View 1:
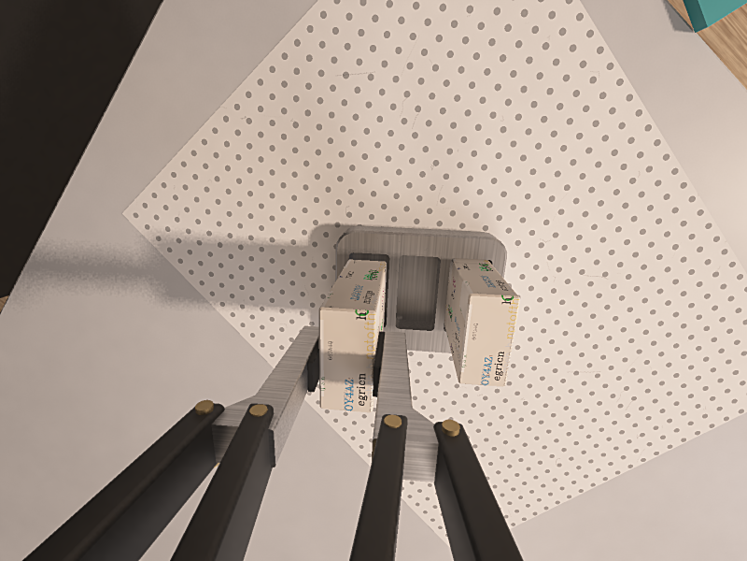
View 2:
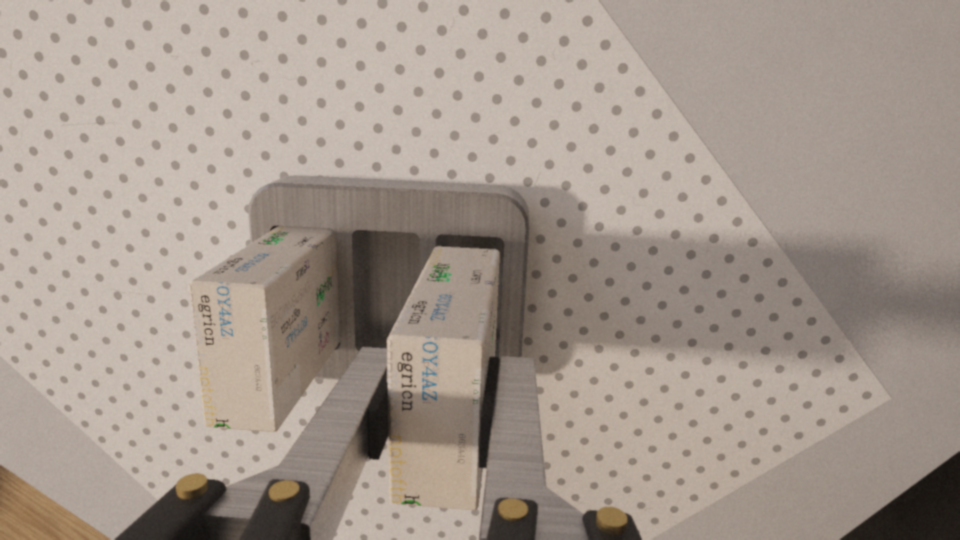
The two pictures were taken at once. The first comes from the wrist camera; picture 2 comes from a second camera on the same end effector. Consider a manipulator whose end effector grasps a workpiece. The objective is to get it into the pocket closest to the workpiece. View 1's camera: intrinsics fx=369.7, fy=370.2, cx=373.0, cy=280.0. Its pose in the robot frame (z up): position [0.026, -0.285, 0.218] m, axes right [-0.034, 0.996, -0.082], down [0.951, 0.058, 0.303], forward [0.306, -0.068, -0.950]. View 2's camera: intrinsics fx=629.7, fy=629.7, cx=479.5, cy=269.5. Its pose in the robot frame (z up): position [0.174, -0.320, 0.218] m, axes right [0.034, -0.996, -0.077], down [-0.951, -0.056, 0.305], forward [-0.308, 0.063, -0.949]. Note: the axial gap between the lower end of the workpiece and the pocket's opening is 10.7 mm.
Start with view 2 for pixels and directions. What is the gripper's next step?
It's lined up and straight, so push it straight in.
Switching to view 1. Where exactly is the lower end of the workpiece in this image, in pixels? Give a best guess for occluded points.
(366,297)
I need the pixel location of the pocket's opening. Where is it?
(368,291)
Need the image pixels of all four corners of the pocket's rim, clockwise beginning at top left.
(349,252), (389,254), (386,328), (348,325)
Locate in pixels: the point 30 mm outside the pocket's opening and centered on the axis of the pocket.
(362,311)
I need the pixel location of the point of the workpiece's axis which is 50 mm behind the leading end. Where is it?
(353,338)
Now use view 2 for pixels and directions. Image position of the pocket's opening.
(468,299)
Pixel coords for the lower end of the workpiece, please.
(465,310)
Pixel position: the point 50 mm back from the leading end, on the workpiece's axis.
(445,383)
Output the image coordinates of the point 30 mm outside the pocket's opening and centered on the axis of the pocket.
(458,334)
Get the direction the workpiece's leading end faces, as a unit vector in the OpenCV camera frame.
[0.07, -0.31, 0.95]
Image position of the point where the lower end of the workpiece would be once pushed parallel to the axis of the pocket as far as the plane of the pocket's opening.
(468,299)
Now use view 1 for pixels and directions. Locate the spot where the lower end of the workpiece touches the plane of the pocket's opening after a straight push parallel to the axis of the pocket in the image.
(368,291)
